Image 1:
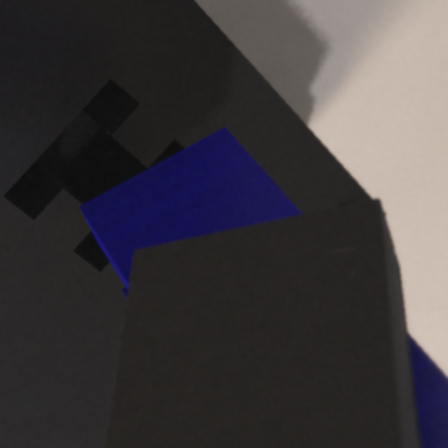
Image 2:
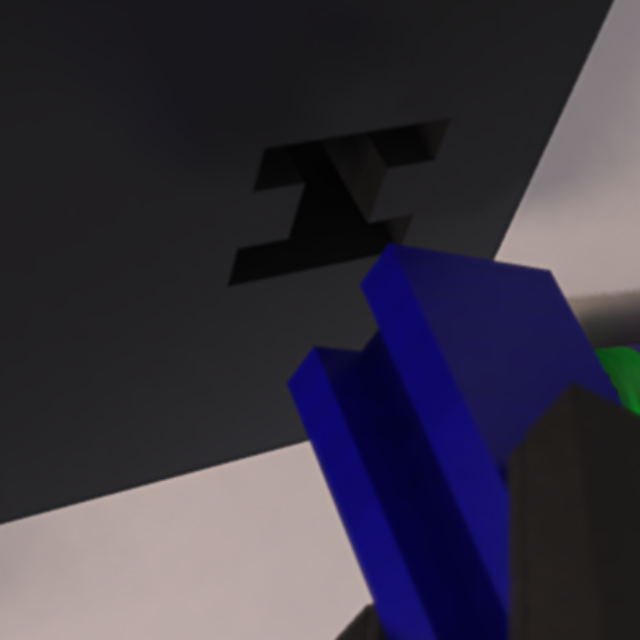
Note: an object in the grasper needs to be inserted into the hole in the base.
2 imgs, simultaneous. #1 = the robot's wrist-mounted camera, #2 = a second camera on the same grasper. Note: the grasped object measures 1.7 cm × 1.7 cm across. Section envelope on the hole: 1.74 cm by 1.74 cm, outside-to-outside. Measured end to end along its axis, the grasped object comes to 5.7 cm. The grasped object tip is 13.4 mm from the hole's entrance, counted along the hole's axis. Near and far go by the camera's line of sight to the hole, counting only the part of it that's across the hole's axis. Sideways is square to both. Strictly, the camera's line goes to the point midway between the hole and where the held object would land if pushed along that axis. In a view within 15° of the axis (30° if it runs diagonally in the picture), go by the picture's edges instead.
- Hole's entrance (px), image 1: [106, 178]
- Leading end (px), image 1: [179, 225]
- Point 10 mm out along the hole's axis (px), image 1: [148, 217]
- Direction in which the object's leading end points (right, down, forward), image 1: [-0.42, -0.48, 0.77]
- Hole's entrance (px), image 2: [337, 203]
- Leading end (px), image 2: [419, 326]
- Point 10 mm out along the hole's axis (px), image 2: [387, 291]
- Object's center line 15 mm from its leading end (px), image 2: [486, 469]
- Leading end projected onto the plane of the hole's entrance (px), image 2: [351, 208]
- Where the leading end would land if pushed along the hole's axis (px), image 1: [121, 172]
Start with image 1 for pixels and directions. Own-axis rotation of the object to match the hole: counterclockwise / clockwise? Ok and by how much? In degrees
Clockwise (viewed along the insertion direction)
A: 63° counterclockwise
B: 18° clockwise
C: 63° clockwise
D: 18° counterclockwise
D
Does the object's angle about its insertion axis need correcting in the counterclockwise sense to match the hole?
Yes.
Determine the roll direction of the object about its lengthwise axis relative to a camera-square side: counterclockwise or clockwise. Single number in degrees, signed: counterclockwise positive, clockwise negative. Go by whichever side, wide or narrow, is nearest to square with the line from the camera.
-9
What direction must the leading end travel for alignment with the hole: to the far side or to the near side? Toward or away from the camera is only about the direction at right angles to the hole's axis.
Near side
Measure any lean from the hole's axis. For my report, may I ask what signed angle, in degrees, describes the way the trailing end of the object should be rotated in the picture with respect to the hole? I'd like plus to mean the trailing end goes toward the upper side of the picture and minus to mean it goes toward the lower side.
+7°
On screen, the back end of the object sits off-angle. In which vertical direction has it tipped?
Down
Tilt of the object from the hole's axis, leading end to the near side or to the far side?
Far side
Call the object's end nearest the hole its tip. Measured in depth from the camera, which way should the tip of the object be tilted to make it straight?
Toward the camera
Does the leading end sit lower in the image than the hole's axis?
No
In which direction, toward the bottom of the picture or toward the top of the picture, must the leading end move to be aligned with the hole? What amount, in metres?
Down, 0.002 m
